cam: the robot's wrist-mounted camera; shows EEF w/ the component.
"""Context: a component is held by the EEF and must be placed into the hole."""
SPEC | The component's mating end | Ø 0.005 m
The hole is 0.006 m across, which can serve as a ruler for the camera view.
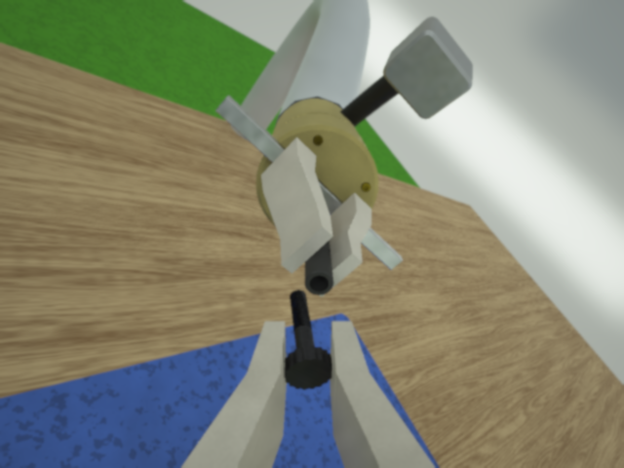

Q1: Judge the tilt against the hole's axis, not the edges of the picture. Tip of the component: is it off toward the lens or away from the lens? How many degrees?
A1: Toward the lens, 9°
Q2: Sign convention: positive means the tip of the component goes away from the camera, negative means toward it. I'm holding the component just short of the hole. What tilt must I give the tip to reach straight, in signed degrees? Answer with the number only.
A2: 9
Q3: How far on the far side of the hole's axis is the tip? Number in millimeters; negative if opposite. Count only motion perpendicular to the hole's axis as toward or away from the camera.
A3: -0.5
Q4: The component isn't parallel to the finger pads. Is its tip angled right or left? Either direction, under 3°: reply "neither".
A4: Left
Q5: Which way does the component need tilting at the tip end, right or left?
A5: Right
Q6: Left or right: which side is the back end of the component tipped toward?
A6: Right
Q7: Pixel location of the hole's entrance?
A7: [319, 283]
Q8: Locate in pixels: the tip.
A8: [297, 295]
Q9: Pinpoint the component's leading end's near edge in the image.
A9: [297, 289]
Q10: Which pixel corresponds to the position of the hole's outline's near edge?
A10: [319, 275]
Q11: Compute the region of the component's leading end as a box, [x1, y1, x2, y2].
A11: [289, 289, 305, 301]
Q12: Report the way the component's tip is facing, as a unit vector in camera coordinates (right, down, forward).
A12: [-0.13, -0.57, 0.81]
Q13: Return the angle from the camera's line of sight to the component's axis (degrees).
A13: 44°
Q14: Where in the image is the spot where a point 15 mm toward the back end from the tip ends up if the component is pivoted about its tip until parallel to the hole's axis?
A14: [296, 328]
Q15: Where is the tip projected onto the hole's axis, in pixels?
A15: [319, 296]
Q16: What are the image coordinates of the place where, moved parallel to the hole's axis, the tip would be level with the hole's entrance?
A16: [298, 282]
